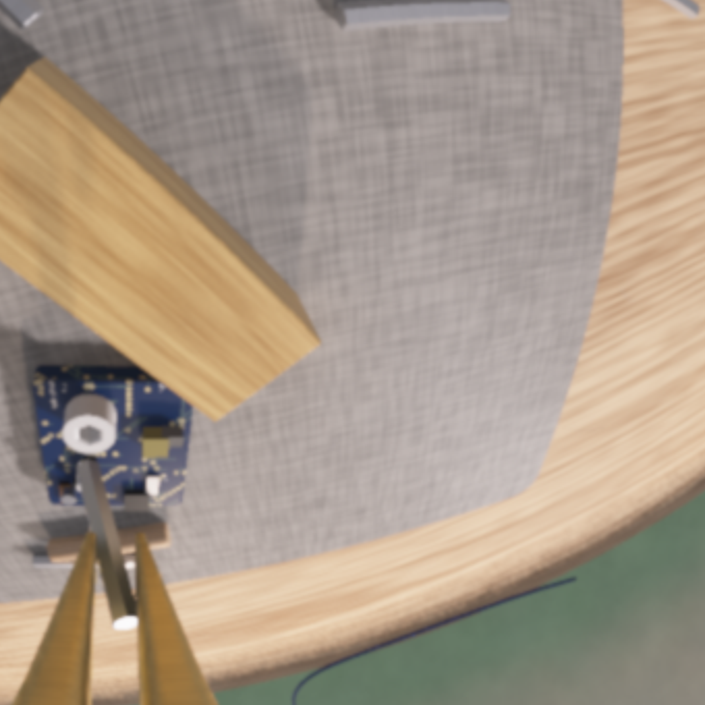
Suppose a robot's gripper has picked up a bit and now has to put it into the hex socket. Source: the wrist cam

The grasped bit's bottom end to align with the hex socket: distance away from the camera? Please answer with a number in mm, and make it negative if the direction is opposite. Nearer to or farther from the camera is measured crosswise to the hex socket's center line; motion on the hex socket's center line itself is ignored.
0.0
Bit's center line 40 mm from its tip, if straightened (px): (81, 589)
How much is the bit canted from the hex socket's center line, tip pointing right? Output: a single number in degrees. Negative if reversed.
-12
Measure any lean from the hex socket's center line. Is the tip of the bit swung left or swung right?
It's swung left.
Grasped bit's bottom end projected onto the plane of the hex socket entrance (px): (89, 435)
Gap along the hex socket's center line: 12.9 mm
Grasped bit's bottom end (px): (87, 466)
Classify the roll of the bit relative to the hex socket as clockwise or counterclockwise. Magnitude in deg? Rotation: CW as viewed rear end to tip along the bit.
Unclear from this view: probably between 9° clockwise and 20° counterclockwise. I'd look again from closer, or from another side.
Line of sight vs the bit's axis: 49°
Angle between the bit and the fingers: 20°
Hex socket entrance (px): (89, 435)
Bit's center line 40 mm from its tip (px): (117, 587)
